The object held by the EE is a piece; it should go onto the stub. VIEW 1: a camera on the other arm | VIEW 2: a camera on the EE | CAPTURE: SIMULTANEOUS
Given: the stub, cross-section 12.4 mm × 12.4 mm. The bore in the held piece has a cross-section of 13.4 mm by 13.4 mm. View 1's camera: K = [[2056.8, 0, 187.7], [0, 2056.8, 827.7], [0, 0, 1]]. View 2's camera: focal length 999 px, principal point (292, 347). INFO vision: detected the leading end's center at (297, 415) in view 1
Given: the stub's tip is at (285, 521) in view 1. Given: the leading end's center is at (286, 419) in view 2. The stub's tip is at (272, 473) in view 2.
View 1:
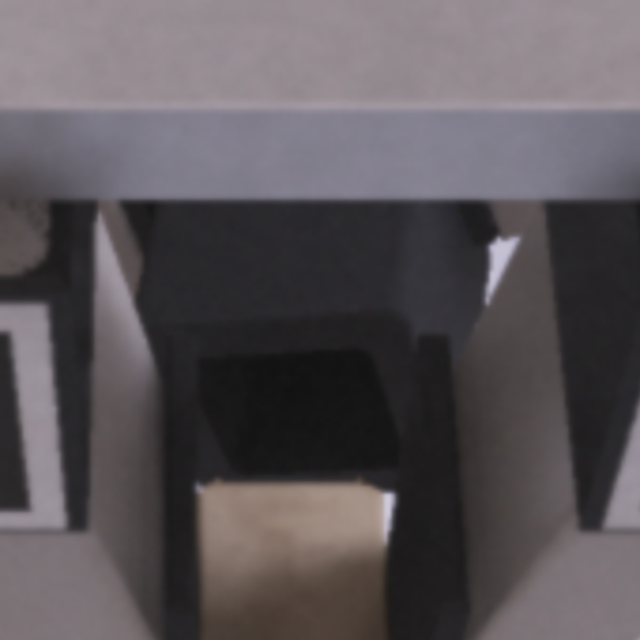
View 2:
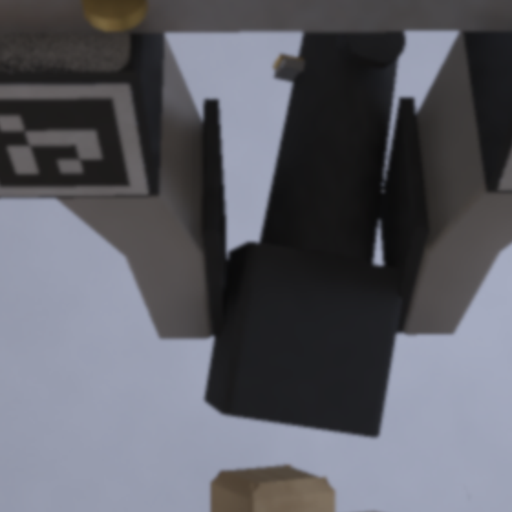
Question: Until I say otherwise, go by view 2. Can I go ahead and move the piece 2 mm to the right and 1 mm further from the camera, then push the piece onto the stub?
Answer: No. That move goes the wrong way. Swing the piece's tail end 9° to the left and 4° nearer to the camera, pivoting on its leading end. Twist it 18° anticlockwise, as seen from its tail end. Move the piece 2 mm to the left and 1 mm further from the camera. Then push it straight on.

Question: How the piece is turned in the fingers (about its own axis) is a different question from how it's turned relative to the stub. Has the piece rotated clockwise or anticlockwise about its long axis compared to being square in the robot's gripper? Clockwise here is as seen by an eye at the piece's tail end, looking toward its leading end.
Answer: Anticlockwise
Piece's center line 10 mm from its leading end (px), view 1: (318, 302)
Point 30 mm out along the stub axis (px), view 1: (277, 187)
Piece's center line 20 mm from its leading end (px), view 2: (312, 264)
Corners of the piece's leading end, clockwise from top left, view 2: (202, 401), (341, 422), (382, 439), (220, 415)
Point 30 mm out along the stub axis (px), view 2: (274, 241)
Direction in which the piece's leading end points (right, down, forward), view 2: [-0.16, 0.99, 0.00]
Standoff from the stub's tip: 7 mm
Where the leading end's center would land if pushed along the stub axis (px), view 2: (286, 476)
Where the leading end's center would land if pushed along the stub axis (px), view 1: (300, 503)

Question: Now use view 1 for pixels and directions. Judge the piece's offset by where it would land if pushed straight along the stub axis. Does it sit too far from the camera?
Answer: No.

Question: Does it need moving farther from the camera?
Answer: Yes.
